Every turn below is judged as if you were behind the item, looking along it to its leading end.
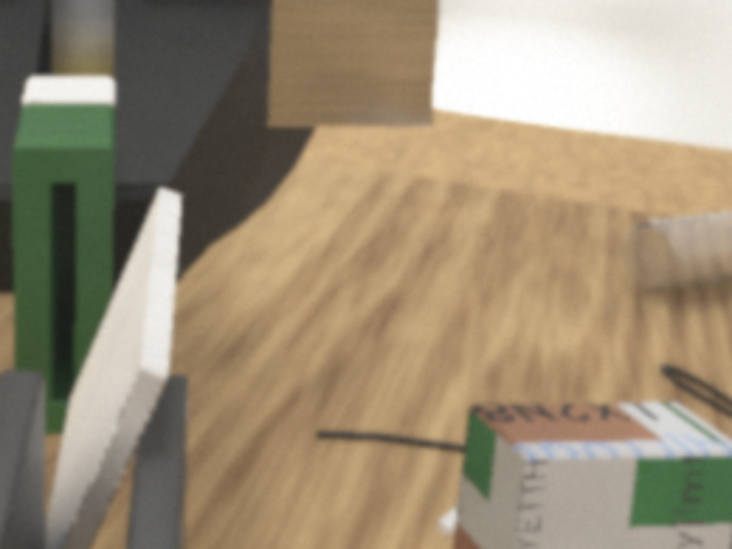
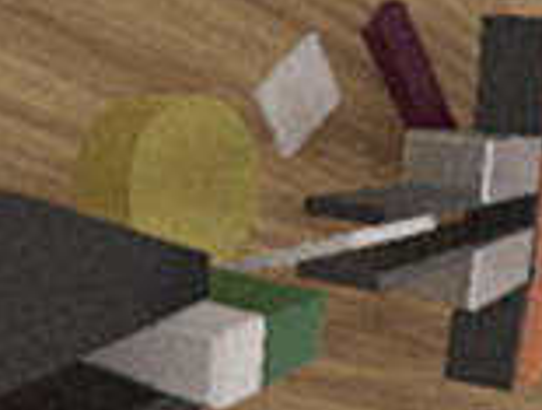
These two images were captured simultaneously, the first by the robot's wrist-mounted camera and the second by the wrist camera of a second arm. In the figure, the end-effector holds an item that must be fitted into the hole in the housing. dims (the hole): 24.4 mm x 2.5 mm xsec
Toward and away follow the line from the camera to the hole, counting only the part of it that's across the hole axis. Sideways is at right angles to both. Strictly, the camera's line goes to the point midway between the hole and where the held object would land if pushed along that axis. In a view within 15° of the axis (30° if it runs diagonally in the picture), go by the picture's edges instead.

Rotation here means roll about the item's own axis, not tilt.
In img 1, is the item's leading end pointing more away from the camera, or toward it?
away

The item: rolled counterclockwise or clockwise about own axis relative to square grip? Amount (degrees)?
21 degrees clockwise

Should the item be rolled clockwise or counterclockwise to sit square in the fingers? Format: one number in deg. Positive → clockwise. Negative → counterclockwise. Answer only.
-21
